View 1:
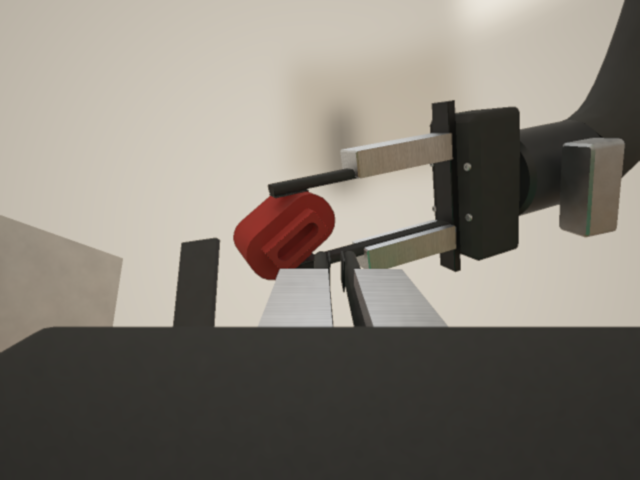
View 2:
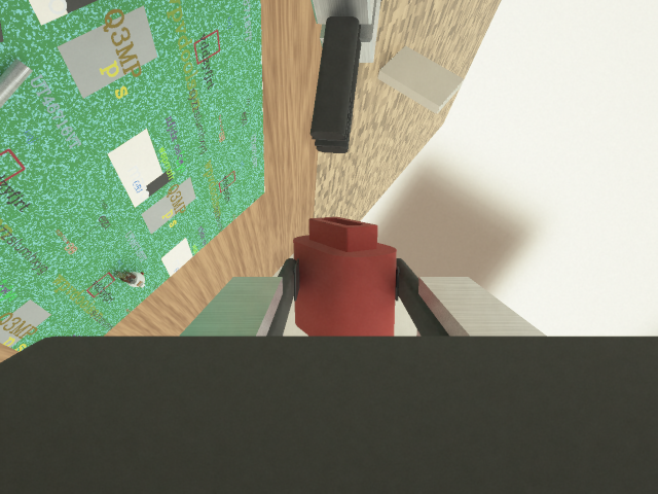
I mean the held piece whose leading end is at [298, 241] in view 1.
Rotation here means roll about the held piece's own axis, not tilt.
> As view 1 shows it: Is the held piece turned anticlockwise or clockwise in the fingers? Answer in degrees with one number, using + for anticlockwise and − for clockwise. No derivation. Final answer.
29

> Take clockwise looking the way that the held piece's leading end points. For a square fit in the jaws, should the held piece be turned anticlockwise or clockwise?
Anticlockwise

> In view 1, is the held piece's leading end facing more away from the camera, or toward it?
Toward

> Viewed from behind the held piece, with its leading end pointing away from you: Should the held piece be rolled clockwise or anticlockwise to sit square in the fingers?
Anticlockwise
